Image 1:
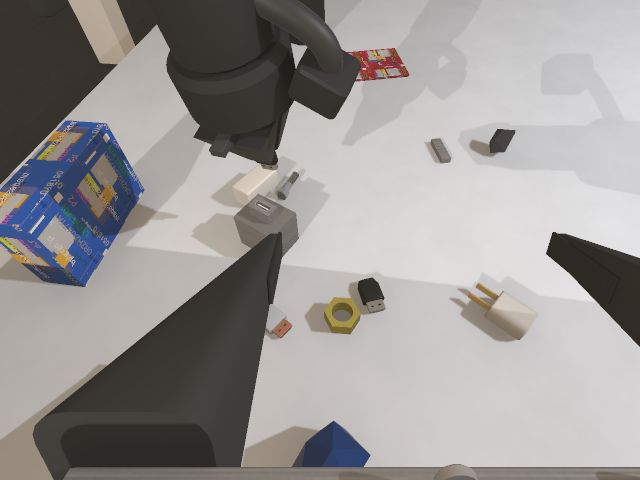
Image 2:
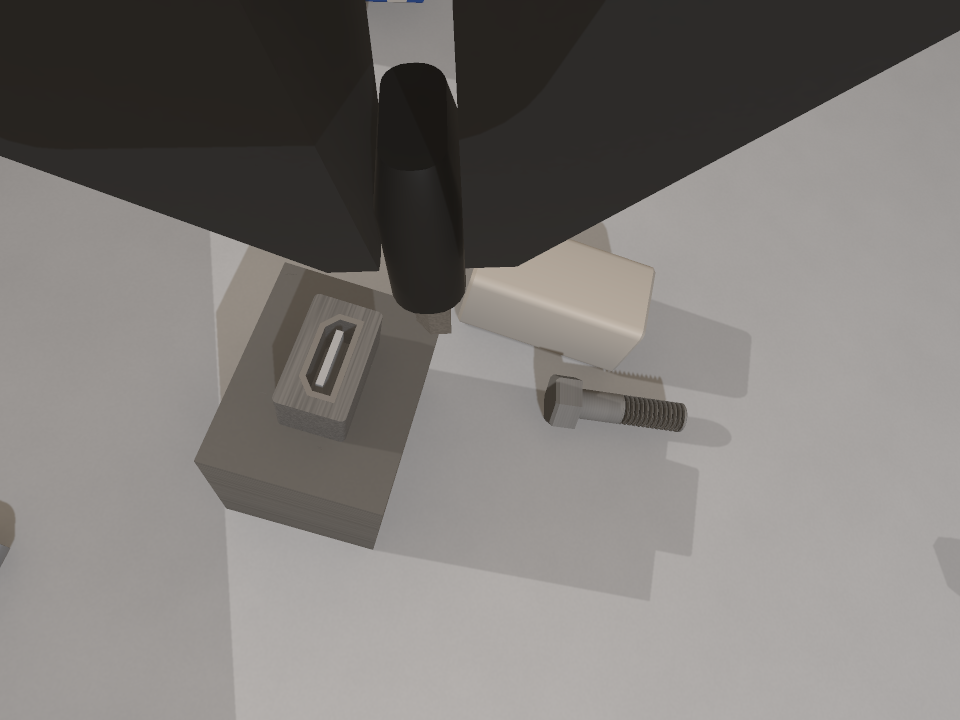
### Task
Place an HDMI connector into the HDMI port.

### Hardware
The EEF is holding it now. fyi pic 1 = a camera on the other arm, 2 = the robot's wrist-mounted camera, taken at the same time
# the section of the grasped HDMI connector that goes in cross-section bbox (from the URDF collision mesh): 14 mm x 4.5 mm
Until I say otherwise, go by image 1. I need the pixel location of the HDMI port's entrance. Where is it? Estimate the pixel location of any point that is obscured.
[262, 206]
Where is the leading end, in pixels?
[269, 167]
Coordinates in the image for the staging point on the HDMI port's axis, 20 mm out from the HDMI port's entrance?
[259, 189]
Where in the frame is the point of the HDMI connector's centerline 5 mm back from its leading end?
[268, 163]
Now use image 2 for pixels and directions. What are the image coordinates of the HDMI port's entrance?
[329, 355]
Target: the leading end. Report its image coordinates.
[433, 289]
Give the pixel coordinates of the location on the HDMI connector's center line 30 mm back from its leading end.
[413, 116]
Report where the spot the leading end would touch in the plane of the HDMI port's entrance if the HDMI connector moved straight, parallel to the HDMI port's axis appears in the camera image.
[410, 383]
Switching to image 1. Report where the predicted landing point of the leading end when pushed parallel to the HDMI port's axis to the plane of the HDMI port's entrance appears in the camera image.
[274, 196]
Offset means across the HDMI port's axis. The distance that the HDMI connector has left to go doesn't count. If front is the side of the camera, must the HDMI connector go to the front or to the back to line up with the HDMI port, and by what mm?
To the front, 10 mm.
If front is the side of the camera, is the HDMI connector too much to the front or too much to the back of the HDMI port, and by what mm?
Too much to the back, 10 mm.
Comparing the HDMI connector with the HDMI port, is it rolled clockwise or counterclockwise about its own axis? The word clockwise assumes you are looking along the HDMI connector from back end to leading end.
Counterclockwise
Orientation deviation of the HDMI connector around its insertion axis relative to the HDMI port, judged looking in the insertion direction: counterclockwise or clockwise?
counterclockwise
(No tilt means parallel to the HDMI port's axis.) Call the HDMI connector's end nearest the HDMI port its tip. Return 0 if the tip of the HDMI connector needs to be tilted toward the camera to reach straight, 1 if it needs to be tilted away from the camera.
0
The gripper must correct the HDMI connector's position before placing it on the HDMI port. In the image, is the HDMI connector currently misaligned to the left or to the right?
To the right
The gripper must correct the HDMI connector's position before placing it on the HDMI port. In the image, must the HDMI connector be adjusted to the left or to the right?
To the left
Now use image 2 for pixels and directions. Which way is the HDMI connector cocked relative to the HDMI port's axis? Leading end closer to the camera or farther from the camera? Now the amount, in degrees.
Closer, 1°
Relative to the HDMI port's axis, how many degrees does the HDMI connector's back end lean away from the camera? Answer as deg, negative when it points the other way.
1
